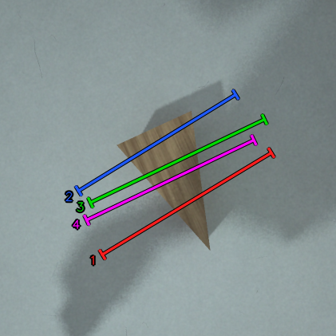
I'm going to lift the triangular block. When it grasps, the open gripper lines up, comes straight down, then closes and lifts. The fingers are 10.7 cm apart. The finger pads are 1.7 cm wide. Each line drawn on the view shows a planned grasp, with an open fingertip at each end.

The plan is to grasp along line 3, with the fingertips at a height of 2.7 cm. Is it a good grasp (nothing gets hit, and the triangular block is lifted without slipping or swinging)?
Yes.
